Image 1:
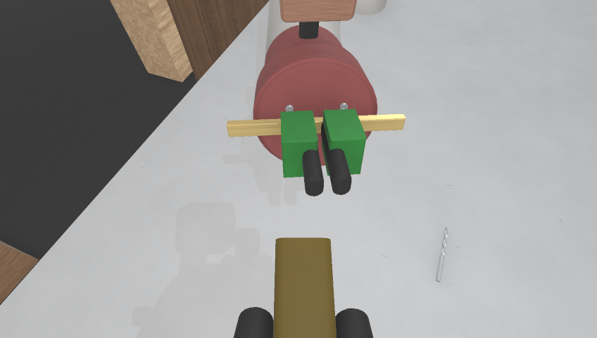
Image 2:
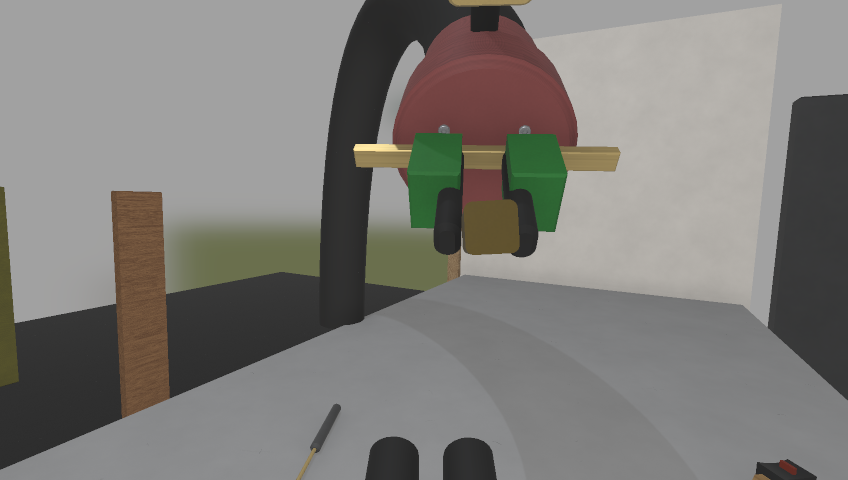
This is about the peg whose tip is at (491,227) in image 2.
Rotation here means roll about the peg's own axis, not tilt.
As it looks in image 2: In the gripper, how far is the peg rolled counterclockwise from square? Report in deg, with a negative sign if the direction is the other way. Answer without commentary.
+5
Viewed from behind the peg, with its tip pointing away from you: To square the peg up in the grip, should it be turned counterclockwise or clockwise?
Counterclockwise
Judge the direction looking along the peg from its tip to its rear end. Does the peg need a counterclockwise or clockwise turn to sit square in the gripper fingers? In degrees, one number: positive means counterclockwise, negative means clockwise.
-5
